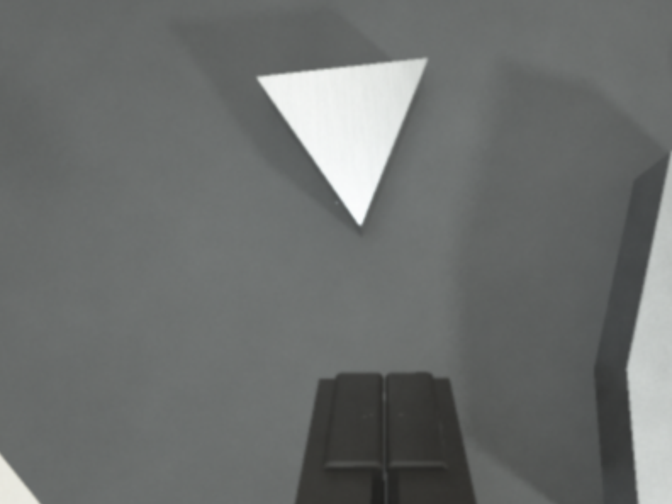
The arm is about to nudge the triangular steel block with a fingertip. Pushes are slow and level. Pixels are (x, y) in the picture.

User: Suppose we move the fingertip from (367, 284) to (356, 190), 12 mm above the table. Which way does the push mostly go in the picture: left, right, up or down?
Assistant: up

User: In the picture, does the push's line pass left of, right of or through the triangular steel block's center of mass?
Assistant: Through it

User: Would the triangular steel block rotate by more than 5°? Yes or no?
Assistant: No
